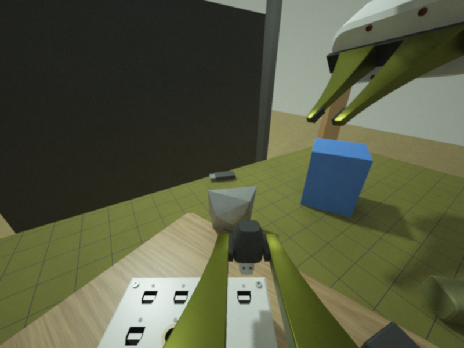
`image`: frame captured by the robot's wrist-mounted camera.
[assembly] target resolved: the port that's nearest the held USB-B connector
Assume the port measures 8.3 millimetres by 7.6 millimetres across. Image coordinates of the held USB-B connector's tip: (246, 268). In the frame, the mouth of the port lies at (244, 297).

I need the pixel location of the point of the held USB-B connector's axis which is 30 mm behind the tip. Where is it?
(249, 227)
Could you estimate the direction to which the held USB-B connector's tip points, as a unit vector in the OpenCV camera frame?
[-0.01, 0.88, 0.47]
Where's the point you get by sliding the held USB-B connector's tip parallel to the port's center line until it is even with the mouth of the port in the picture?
(244, 292)
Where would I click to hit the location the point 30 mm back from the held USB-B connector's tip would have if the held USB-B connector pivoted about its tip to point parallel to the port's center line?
(248, 227)
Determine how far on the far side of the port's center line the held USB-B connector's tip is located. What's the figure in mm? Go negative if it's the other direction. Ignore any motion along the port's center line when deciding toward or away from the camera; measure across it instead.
2.5
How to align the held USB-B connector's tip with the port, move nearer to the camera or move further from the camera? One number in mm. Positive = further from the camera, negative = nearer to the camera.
-2.5
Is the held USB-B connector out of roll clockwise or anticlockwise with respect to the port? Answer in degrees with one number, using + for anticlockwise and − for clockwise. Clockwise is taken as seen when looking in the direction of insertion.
0
